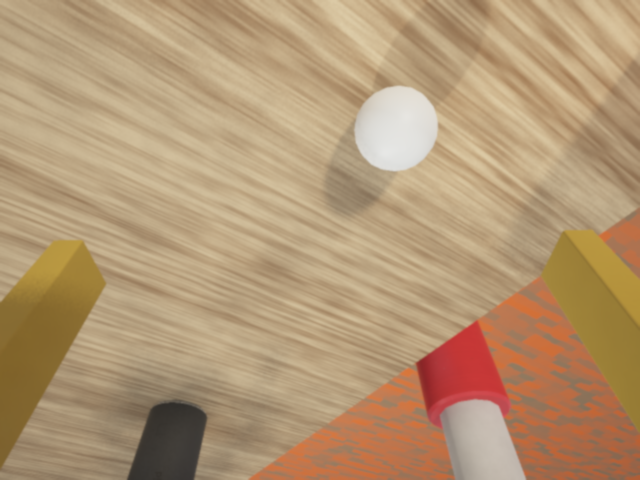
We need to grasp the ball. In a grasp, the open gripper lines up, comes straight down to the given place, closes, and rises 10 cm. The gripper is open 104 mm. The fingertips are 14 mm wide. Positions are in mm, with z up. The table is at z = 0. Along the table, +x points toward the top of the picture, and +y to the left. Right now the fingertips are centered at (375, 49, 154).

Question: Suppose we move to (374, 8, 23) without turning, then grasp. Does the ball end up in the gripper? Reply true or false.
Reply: false
